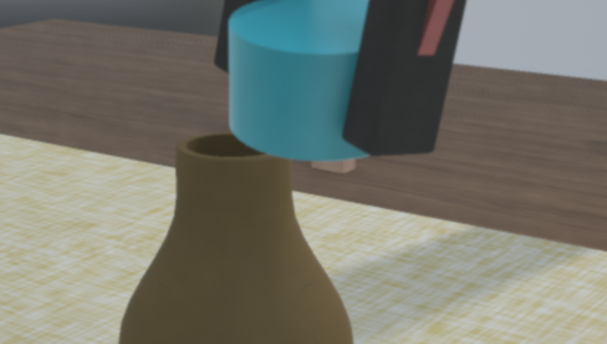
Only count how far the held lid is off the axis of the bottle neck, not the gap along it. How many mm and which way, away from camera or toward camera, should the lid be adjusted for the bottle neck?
57.7 mm away from the camera.

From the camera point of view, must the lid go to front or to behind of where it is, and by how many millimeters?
To behind, 57.7 mm

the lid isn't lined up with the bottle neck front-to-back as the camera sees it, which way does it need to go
back, away from the camera

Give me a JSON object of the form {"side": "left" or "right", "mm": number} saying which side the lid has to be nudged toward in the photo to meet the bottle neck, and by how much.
{"side": "left", "mm": 15.6}

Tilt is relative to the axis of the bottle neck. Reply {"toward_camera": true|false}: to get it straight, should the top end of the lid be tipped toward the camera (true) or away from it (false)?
{"toward_camera": false}

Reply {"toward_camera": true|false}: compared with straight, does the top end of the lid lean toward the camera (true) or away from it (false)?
{"toward_camera": true}
